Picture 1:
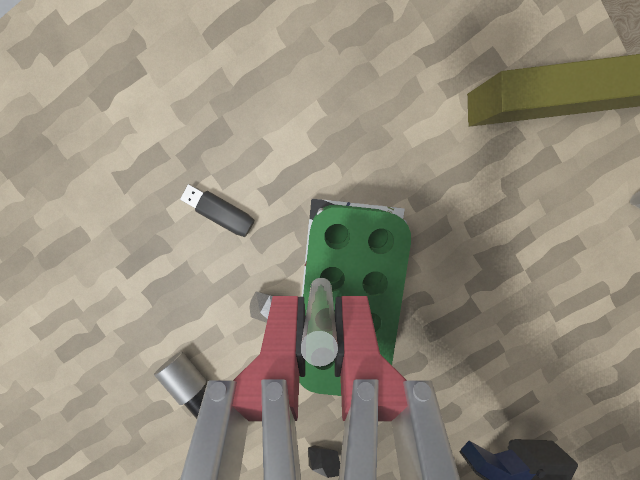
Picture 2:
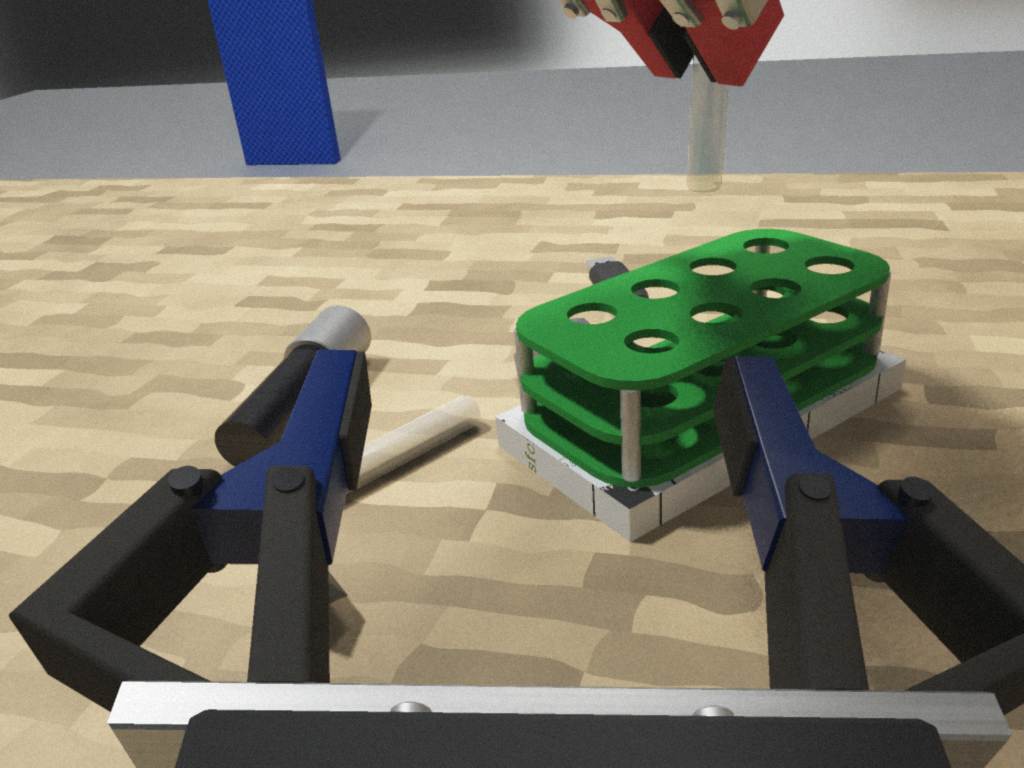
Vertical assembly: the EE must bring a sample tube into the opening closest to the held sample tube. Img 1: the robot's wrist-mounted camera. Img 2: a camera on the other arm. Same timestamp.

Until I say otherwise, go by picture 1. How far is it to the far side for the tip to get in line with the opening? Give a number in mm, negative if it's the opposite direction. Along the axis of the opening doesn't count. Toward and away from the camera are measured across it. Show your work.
Picture 1: tip at (321, 287), opening at (332, 279)
Picture 2: tip at (704, 188), opening at (712, 266)
Let g be the gap along the axis, d the offset away from picture 1's camera, and s the offset to the right in picture 1
s ≈ -6.0 mm
In picture 1 it looks 3.7 mm out along the axis: 0.28 g + 0.96 d + 0.06 s = 3.7
In picture 2 it looks 23.6 mm out along the axis: 0.93 g - 0.31 d - 0.21 s = 23.6
Solving: g = 23.2 mm, d = -2.5 mm
=> 2.5
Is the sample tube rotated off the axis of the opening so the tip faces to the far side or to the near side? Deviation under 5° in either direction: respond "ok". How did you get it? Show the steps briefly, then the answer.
Tip at (321, 287)
50 mm back along its center line: (319, 327)
If it were straight, that would be at (319, 333)
The difference has a component of 6.6 px to the near side
At about 2.81 px/mm, that's 6.6 / 2.81 = 2.3 mm
Its back end leans asin(2.3 / 50) = 3° that way, so its tip points to the far side
=> ok
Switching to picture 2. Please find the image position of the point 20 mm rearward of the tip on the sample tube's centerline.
(708, 121)
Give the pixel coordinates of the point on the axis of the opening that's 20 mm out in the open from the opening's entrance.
(715, 204)
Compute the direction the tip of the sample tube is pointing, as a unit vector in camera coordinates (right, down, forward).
[0.04, 0.88, 0.46]
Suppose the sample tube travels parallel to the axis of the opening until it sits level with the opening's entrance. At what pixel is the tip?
(701, 259)
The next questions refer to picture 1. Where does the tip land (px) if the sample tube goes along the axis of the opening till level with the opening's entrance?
(321, 275)
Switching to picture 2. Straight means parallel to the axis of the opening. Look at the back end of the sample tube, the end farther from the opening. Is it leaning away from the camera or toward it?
Away
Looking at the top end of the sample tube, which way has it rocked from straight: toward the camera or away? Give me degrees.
Away from the camera, 2°
